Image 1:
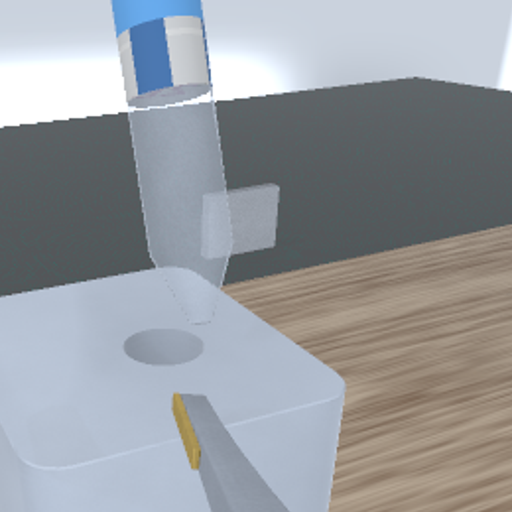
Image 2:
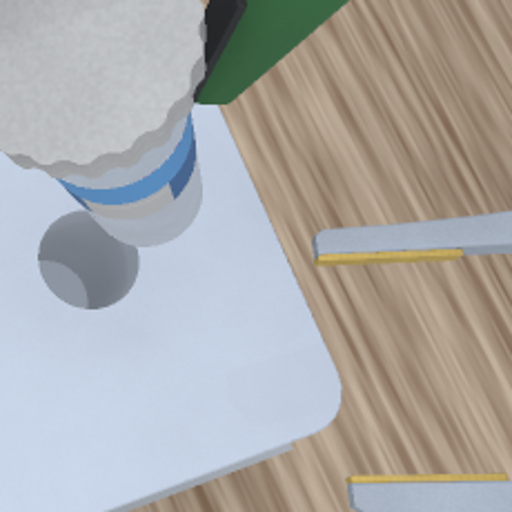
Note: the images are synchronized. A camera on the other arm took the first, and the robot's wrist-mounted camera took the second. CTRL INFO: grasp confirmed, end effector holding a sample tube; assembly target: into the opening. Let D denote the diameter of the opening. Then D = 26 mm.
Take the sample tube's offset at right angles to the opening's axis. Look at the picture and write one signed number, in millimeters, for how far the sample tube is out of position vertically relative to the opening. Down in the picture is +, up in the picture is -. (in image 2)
-9.9 mm
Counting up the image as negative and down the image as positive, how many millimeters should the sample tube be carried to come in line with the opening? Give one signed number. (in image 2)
+9.9 mm
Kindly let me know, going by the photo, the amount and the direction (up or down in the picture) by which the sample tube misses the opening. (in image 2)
Up, 9.9 mm
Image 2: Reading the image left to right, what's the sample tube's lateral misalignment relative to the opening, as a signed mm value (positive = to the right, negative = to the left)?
+13.1 mm
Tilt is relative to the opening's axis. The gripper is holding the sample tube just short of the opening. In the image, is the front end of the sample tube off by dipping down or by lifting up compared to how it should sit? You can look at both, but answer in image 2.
up
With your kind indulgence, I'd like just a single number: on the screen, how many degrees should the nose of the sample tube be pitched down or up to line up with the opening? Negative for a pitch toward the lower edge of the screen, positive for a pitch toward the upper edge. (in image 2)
-6°
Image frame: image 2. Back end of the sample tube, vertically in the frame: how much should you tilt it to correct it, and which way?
6°, up
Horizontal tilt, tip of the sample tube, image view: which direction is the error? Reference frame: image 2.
Right
